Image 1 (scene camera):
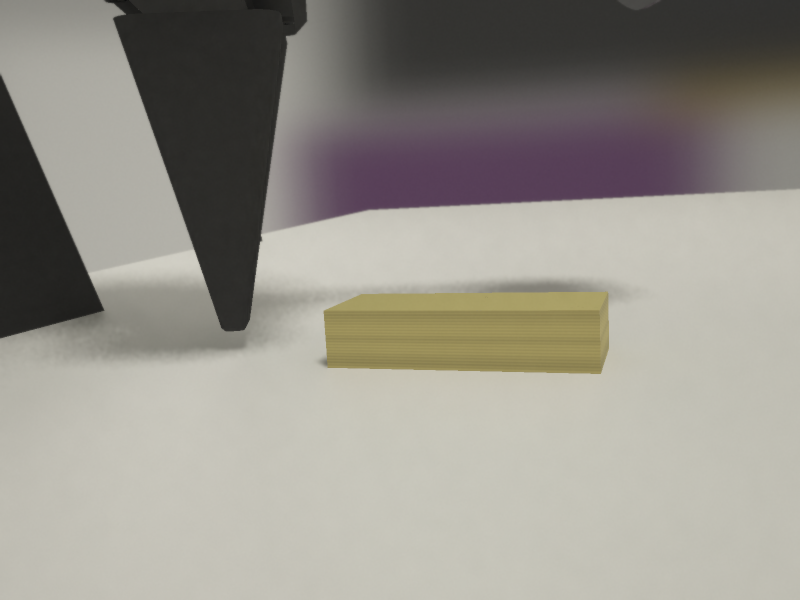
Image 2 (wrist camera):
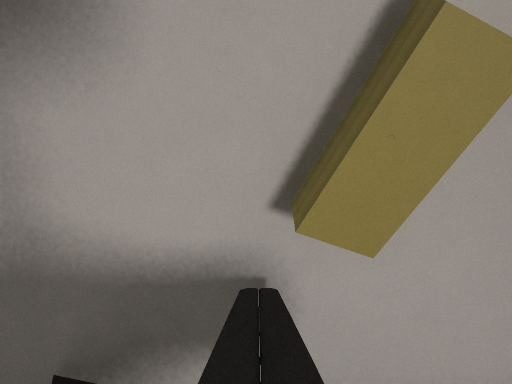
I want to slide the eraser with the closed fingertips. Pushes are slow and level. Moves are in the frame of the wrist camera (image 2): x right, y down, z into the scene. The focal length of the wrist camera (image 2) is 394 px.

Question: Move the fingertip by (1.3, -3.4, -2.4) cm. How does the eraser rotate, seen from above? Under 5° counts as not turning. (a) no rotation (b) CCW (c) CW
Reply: c
